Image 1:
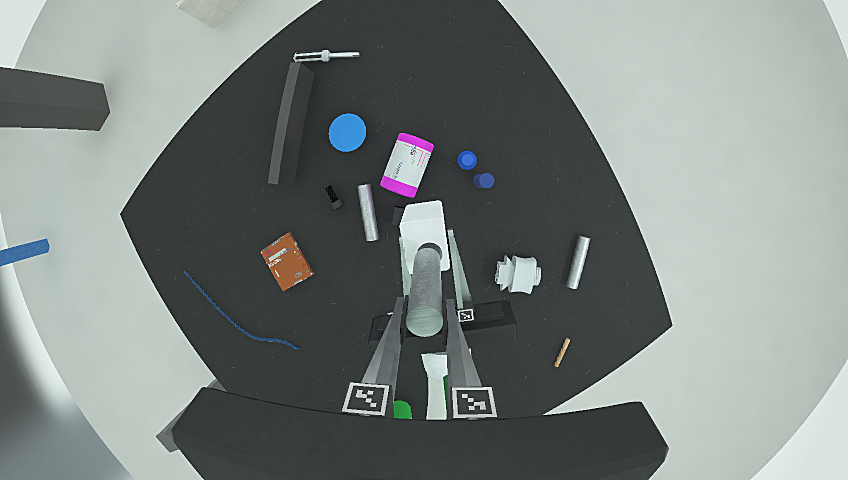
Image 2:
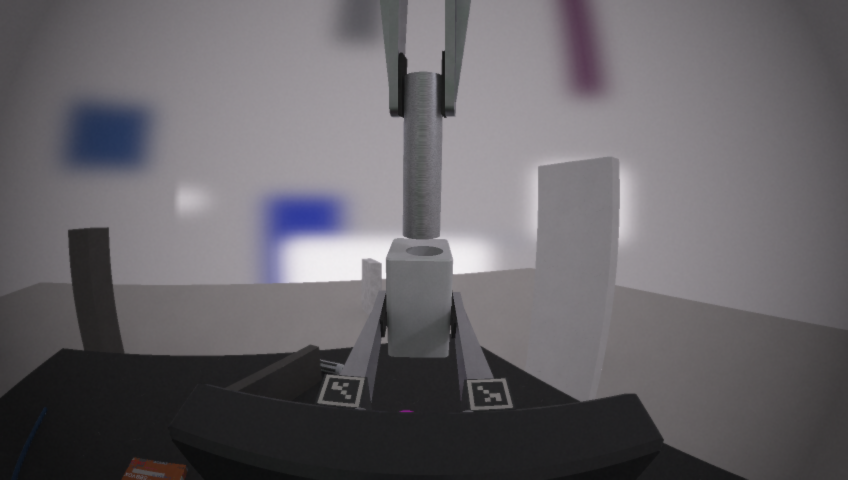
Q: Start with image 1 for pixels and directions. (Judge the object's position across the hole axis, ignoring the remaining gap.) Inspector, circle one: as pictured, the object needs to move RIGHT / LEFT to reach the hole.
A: Right
